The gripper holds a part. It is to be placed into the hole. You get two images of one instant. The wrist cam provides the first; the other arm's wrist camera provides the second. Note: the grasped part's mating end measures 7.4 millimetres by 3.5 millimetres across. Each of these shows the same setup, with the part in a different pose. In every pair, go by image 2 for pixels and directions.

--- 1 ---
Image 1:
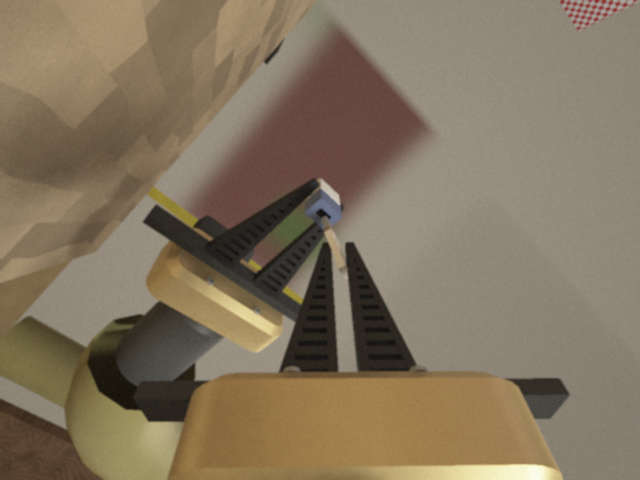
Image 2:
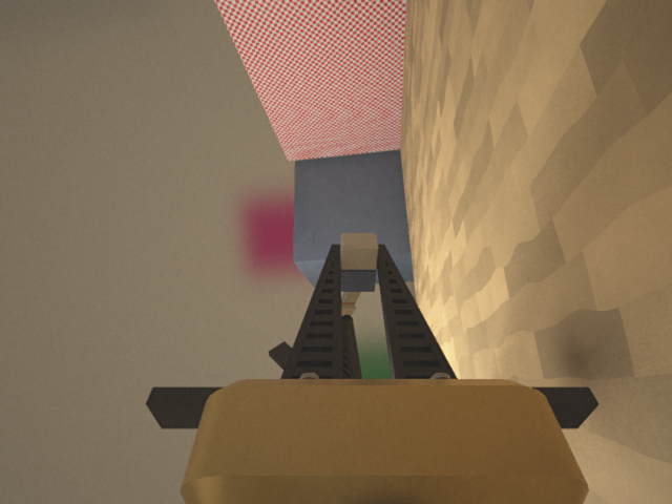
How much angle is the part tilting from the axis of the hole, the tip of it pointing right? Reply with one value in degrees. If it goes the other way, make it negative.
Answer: 20
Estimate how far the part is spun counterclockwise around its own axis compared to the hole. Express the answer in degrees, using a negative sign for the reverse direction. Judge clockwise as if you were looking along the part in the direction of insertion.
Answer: -18
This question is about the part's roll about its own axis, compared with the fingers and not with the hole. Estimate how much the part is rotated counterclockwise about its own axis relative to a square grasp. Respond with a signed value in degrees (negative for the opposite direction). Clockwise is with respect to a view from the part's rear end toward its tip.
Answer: 24
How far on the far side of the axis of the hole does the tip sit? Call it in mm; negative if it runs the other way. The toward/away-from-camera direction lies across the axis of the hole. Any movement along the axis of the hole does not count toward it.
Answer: -0.2
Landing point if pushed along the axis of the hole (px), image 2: (354, 283)
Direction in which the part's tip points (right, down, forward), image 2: [0.34, -0.77, -0.54]

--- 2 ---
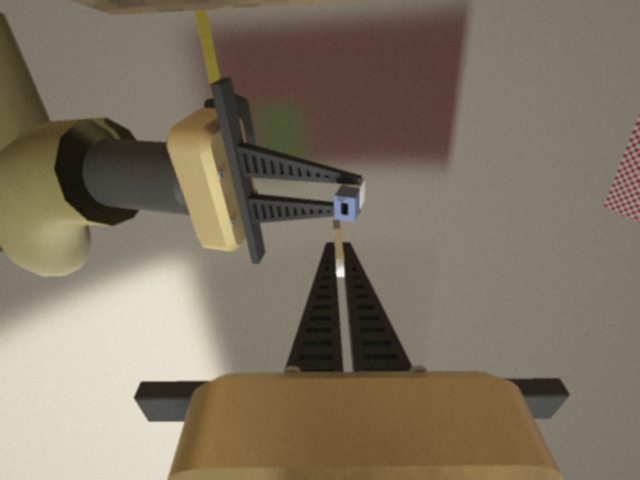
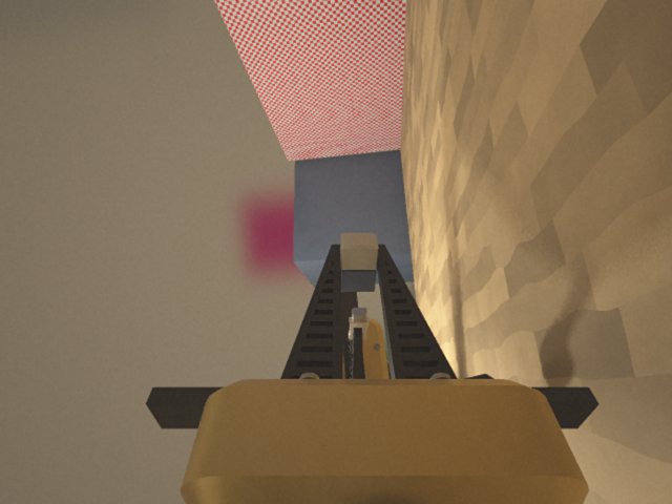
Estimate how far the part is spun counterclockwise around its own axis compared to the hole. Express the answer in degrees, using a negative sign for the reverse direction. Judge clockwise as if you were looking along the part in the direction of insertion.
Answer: -1
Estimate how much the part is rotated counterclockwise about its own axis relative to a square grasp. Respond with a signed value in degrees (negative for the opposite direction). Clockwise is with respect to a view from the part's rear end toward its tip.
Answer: 2
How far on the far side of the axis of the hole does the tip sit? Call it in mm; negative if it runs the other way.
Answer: 1.2
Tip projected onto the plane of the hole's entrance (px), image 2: (361, 282)
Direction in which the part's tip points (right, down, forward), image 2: [-0.02, -0.59, -0.81]
